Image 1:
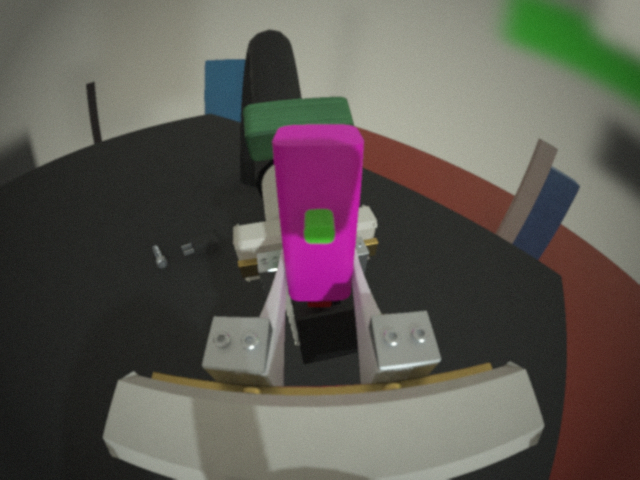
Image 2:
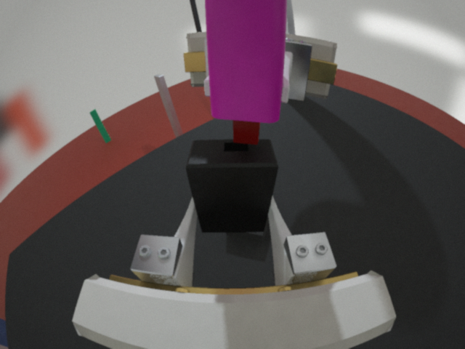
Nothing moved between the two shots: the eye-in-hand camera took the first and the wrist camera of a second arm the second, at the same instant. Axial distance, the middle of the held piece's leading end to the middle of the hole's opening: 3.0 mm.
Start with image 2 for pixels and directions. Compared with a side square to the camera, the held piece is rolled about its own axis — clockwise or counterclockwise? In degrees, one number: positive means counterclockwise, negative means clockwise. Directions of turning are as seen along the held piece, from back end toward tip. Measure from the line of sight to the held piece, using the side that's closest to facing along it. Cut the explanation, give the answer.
-7

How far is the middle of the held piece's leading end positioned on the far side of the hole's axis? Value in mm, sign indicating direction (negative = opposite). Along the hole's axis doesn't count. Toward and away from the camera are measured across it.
2.0

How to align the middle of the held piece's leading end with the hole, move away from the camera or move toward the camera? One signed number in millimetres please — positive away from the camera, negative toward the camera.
-2.0

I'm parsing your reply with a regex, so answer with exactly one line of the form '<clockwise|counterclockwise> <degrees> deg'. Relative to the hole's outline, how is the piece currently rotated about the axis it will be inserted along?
clockwise 12 deg

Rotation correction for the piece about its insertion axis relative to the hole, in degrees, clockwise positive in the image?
-12
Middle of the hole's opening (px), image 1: (328, 300)
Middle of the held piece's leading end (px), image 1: (319, 301)
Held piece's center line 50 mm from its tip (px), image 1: (318, 219)
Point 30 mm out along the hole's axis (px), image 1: (328, 259)
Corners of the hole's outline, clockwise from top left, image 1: (315, 296), (337, 292), (341, 303), (318, 308)
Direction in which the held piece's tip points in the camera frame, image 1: [0.00, 0.77, 0.64]
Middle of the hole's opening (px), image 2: (236, 146)
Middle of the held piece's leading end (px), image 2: (246, 139)
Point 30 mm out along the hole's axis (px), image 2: (236, 86)
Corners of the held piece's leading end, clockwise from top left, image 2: (236, 134), (258, 136), (257, 144), (234, 142)
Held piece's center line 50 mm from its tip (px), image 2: (247, 30)
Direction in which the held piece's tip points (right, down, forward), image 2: [0.02, 0.72, 0.69]
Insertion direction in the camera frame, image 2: [0.01, 0.73, 0.69]
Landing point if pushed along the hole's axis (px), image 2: (246, 144)
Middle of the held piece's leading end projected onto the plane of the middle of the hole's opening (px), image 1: (319, 304)
